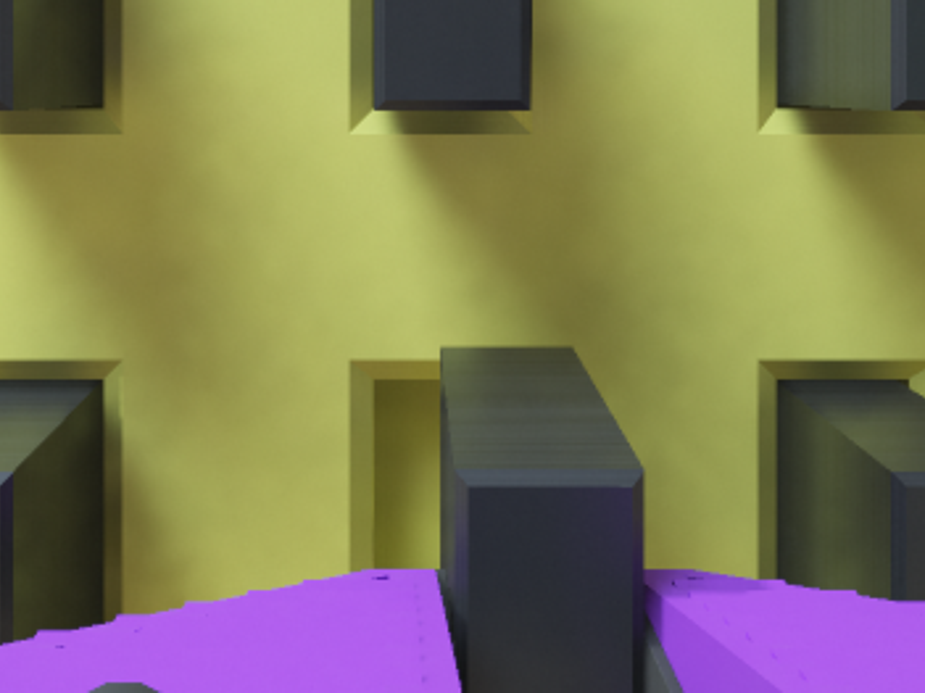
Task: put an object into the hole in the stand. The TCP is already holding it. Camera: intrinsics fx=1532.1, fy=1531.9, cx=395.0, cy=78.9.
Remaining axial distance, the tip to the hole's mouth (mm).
6.9 mm
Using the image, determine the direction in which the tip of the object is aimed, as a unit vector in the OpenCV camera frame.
[0.01, -0.01, 1.00]
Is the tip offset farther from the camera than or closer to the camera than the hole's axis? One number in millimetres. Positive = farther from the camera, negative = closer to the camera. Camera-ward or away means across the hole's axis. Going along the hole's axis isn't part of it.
-4.0
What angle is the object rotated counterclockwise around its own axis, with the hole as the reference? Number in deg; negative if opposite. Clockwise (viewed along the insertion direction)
0
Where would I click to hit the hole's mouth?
(440, 532)
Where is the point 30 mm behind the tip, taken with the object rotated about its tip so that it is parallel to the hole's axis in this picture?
(541, 633)
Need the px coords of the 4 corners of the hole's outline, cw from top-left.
(372, 383), (507, 383), (507, 681), (372, 681)
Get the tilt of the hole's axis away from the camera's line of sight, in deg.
17°
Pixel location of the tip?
(505, 496)
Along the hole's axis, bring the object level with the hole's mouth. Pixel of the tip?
(499, 474)
